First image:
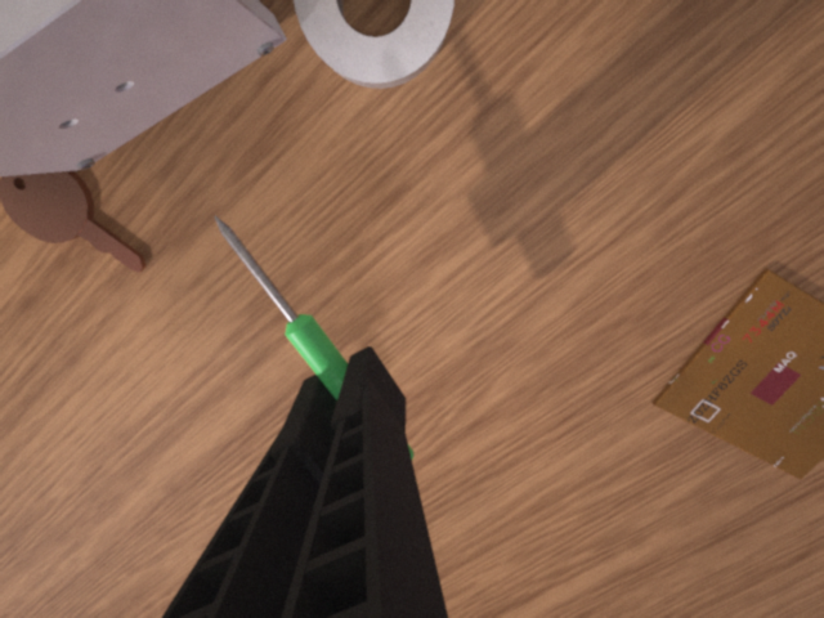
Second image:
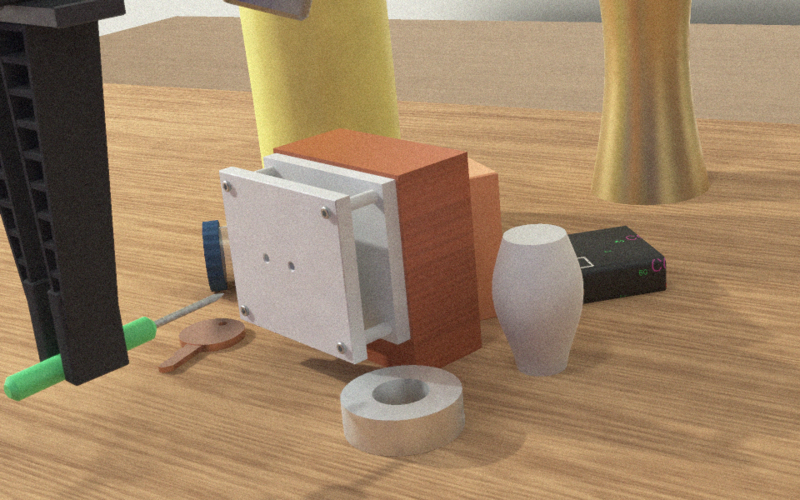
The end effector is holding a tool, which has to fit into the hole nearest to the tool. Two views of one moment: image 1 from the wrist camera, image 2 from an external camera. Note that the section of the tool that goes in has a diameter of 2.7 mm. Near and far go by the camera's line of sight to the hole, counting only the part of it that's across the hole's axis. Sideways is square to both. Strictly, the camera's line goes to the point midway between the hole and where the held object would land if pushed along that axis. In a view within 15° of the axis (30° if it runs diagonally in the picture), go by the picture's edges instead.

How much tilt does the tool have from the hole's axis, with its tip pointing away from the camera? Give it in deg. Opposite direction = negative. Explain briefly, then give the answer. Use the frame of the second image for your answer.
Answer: Tip at (223, 293)
50 mm back along its center line: (108, 346)
If it were straight, that would be at (102, 339)
The difference has a component of 2.3 px nearer to the camera
At about 1.23 px/mm, that's 2.3 / 1.23 = 1.9 mm
Its rear end leans asin(1.9 / 50) = 2° that way, so its tip points further from the camera
So: 2

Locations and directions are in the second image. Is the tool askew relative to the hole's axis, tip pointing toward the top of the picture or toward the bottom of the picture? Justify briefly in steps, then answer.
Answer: Tip at (223, 293)
50 mm back along its center line: (108, 346)
If it were straight, that would be at (102, 339)
The difference has a component of 7.9 px toward the bottom of the picture
At about 2.95 px/mm, that's 7.9 / 2.95 = 2.7 mm
Its rear end leans asin(2.7 / 50) = 3° that way, so its tip points toward the top of the picture
So: up

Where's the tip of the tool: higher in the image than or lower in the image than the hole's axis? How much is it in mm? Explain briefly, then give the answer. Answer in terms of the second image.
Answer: Tip at (223, 293), hole at (291, 266)
Gap along the axis ≈ 31.5 mm
Pushed straight in, it lands at (291, 267)
Its miss has a component of 1.4 px toward the bottom of the picture
Scale that way ≈ 2.63 px/mm
Offset = 1.4 / 2.63 = 0.5 mm
So: 0.5 mm lower
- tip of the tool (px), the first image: (214, 216)
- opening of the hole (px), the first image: (124, 86)
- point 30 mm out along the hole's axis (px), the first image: (209, 211)
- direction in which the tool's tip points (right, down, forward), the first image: [-0.51, -0.79, -0.33]
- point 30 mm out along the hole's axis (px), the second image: (226, 291)
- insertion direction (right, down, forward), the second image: [0.74, -0.29, 0.61]
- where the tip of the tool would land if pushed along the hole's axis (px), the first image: (127, 86)

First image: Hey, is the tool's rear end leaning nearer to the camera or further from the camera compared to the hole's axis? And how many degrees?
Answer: 0°

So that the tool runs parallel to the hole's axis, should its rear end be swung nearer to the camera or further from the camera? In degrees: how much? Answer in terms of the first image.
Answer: 0°
